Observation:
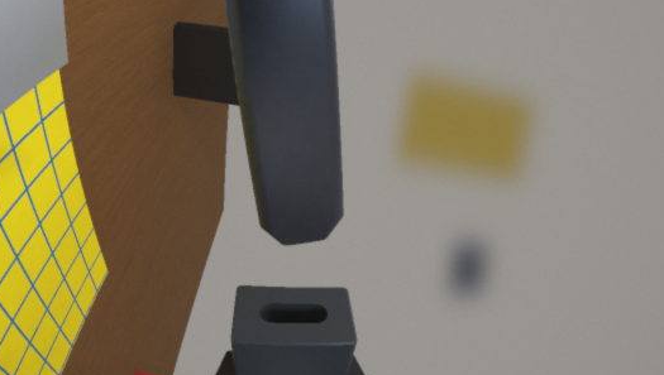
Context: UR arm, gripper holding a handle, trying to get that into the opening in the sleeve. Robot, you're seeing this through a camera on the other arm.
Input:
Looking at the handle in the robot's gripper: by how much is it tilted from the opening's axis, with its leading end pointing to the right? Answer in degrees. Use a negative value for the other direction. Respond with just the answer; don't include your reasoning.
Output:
+9
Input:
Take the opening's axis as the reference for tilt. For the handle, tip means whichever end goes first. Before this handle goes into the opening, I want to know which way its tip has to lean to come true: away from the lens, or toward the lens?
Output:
Toward the lens
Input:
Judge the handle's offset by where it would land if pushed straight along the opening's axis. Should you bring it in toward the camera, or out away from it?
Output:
Out away from it
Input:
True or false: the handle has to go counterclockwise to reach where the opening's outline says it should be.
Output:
False.
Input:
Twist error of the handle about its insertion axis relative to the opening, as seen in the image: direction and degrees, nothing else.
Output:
counterclockwise 5°
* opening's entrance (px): (293, 313)
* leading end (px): (304, 237)
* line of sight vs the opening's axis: 40°
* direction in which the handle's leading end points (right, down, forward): [0.08, 0.89, 0.45]
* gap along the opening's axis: 0.0239 m
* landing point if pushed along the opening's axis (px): (295, 329)
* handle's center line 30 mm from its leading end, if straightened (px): (320, 45)
